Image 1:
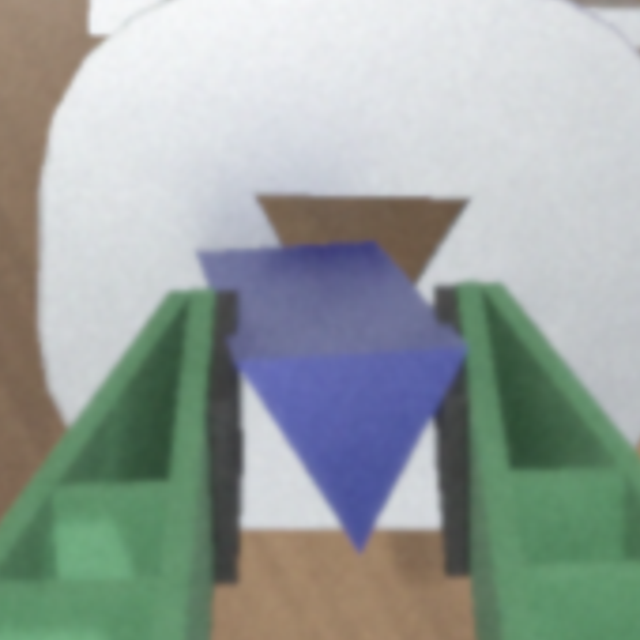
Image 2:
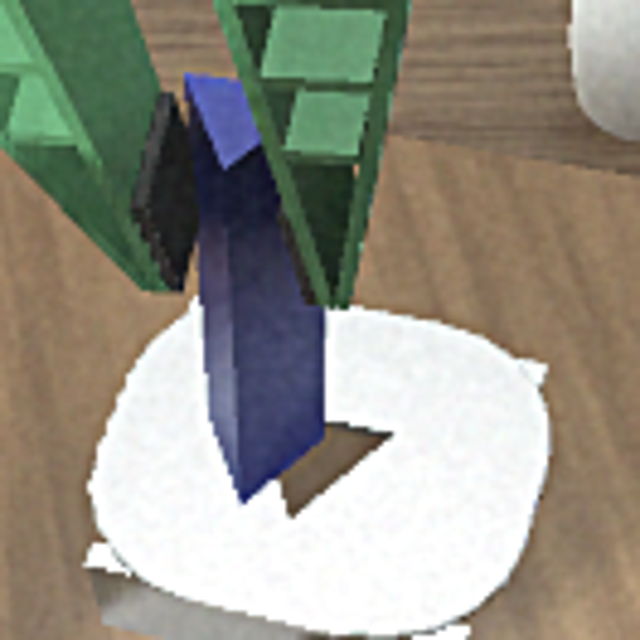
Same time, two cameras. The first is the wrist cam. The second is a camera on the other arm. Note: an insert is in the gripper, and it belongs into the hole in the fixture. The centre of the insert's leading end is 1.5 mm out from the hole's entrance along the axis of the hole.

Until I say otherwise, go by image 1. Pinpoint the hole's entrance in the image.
[361, 257]
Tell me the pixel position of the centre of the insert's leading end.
[287, 297]
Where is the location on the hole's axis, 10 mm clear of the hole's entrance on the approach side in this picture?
[374, 289]
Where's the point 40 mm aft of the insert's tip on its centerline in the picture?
[340, 395]
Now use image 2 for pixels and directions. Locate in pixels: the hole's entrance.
[313, 452]
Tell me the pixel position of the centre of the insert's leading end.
[257, 454]
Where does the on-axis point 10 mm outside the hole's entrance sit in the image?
[310, 399]
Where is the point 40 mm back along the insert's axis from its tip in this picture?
[247, 180]
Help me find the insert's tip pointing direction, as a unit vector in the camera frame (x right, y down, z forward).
[0.05, 0.53, 0.85]
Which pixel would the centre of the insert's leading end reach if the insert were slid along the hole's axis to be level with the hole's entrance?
[258, 462]
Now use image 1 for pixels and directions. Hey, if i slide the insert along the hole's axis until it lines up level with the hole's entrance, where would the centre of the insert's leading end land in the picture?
[285, 292]
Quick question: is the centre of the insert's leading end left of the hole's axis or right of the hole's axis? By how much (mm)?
Left, 5.9 mm
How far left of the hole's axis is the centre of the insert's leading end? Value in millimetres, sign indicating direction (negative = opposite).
5.9
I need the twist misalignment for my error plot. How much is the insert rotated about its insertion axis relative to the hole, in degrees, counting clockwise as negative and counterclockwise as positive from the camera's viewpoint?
3.8°
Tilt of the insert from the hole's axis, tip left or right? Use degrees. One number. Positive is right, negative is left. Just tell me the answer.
-1.0
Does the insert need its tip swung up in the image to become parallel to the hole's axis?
Yes
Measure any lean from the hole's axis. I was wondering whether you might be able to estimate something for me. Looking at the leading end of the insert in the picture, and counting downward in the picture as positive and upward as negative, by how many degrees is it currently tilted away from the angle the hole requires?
+5.5°
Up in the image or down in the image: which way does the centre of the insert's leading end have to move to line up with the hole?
Up
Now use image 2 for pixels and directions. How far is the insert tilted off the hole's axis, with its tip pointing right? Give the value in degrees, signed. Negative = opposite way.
-2.6
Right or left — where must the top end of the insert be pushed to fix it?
It must be pushed to the left.
